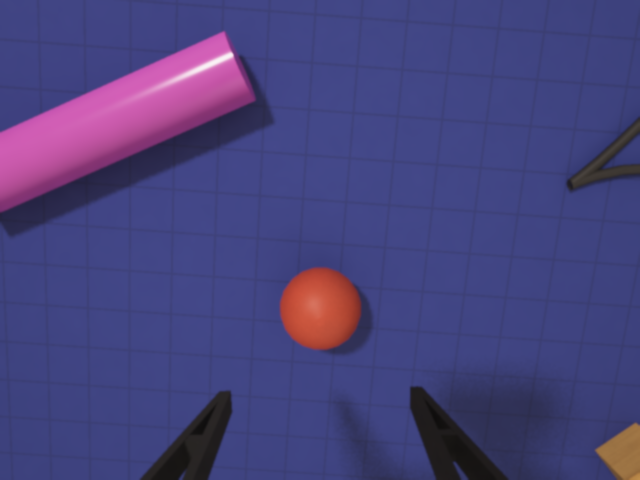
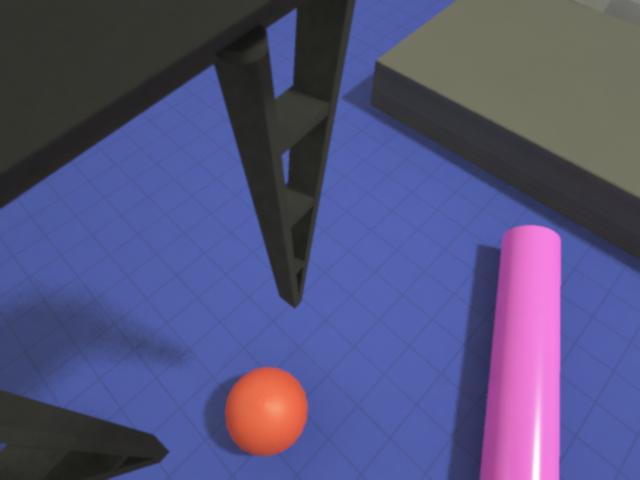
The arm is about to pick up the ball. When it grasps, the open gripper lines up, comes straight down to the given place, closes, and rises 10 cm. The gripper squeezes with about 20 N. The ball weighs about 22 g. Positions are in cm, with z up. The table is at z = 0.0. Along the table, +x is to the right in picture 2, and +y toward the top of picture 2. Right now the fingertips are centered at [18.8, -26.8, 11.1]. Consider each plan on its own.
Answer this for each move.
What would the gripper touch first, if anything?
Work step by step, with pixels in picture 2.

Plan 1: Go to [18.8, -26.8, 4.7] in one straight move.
Path of the gripper's tip: [229, 366] to [259, 401]
Height above the table: 11.1 cm to 4.7 cm
Nothing is in the way.
Answer: Nothing

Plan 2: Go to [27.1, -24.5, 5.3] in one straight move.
Path of the gripper's tip: [229, 366] to [438, 346]
Height above the table: 11.1 cm to 5.3 cm
Nothing is in the way.
Answer: Nothing
